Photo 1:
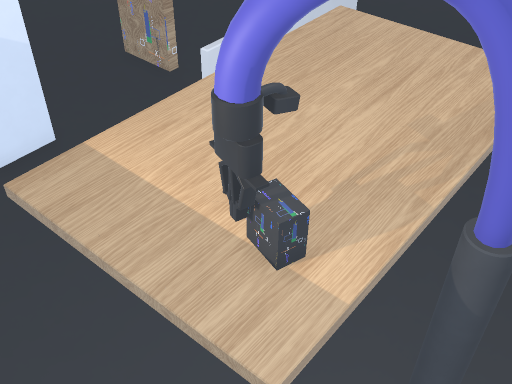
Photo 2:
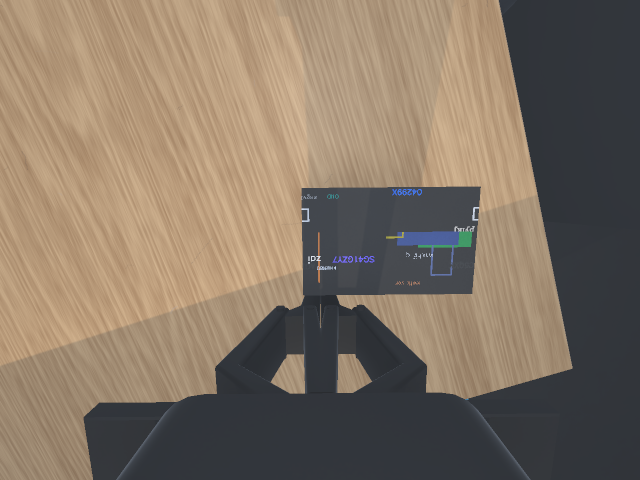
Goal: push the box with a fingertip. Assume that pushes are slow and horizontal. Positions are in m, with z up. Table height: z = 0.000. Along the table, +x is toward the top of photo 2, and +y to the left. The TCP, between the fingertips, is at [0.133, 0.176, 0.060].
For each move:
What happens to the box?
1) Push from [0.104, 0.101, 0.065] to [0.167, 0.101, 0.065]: It slides, and turns counterclockwise by about 25° (seen from above).
